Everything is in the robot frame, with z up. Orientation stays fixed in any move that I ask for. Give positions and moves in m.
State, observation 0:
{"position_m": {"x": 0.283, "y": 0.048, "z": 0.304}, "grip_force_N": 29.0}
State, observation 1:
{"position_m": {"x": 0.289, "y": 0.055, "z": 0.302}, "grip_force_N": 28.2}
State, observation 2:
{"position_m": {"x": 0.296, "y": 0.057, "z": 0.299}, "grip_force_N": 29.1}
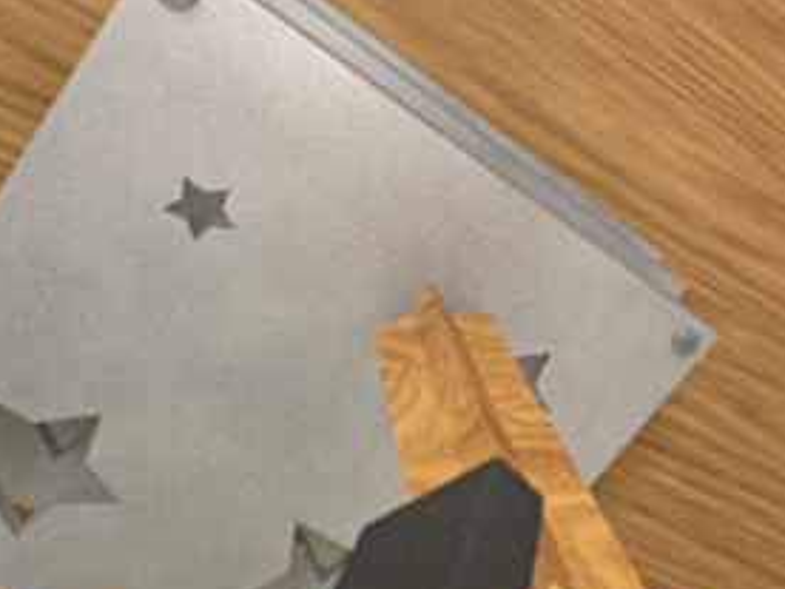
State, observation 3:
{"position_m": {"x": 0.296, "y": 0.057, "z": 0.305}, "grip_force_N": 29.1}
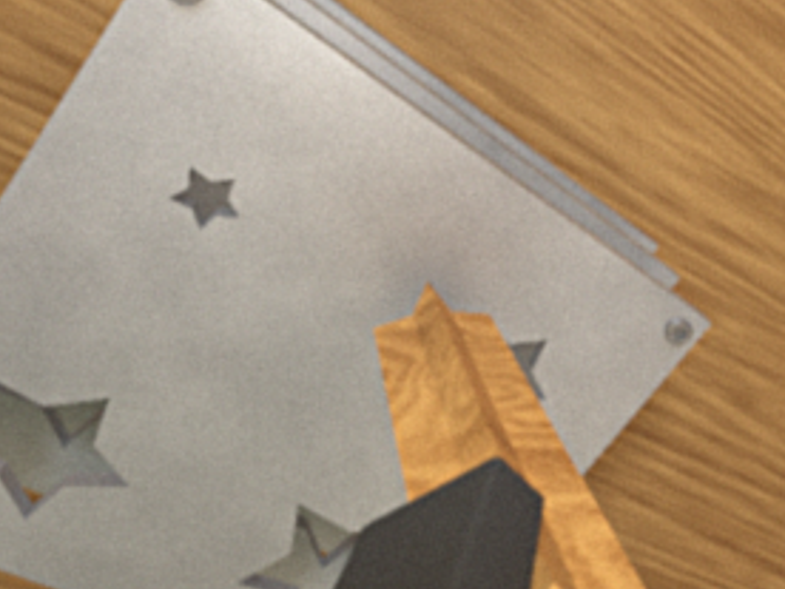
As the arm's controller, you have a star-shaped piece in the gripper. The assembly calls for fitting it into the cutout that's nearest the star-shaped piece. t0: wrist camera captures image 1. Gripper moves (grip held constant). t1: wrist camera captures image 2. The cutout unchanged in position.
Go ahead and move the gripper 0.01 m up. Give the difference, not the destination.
{"x": 0.000, "y": 0.000, "z": 0.010}
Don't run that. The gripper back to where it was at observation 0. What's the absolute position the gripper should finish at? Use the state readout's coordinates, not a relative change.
{"x": 0.283, "y": 0.048, "z": 0.304}
